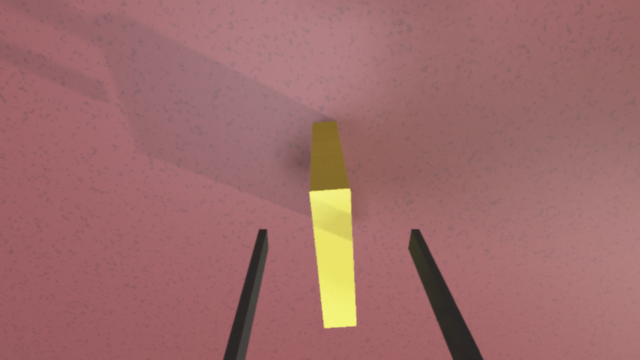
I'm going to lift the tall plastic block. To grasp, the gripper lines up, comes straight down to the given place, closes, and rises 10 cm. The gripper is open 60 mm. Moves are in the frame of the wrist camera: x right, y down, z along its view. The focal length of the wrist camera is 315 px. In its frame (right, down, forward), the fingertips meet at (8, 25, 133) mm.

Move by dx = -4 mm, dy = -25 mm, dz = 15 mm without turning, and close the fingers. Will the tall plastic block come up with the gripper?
Yes

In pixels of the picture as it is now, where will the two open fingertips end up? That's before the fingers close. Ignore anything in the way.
(265, 179) and (392, 180)

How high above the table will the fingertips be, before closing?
47 mm

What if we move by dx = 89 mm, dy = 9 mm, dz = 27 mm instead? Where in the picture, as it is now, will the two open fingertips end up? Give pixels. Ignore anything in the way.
(451, 246) and (568, 246)

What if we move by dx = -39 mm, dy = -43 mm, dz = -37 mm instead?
(119, 118) and (316, 120)

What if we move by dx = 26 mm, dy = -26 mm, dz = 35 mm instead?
(327, 178) and (438, 178)
